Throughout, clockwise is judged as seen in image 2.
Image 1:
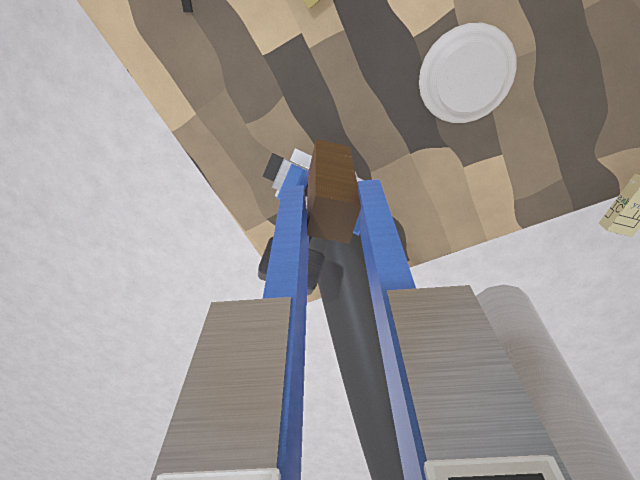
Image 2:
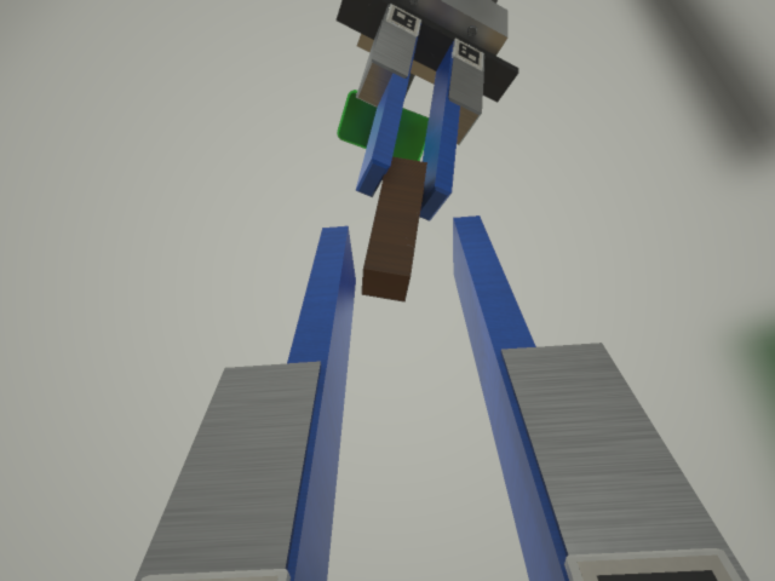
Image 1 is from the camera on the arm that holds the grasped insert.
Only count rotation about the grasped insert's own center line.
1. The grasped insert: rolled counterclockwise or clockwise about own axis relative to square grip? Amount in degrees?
18° counterclockwise
